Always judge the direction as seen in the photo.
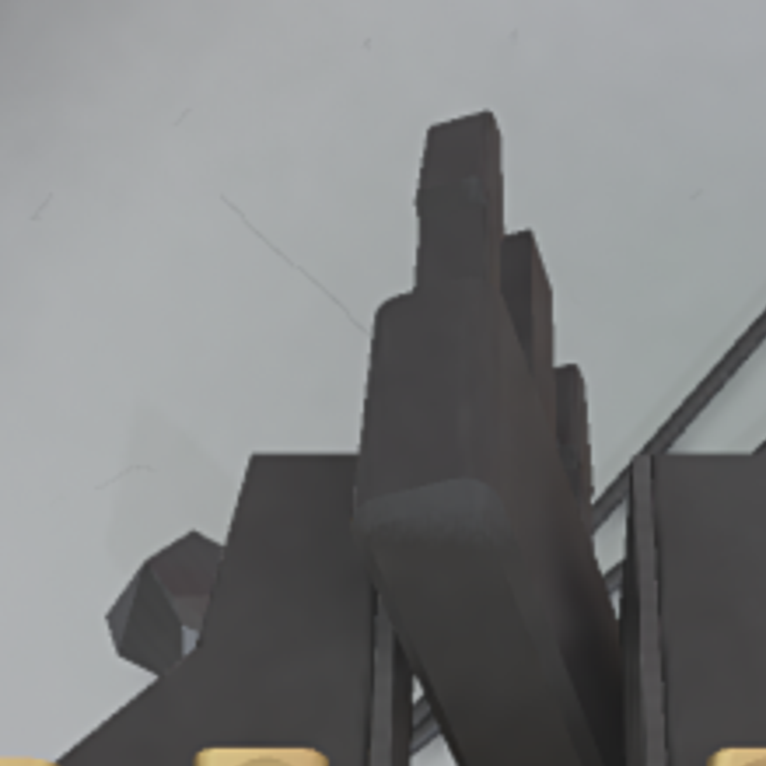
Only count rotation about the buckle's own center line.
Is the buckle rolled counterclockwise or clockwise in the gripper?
counterclockwise
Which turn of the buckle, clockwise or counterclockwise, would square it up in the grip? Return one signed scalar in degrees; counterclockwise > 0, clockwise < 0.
-17
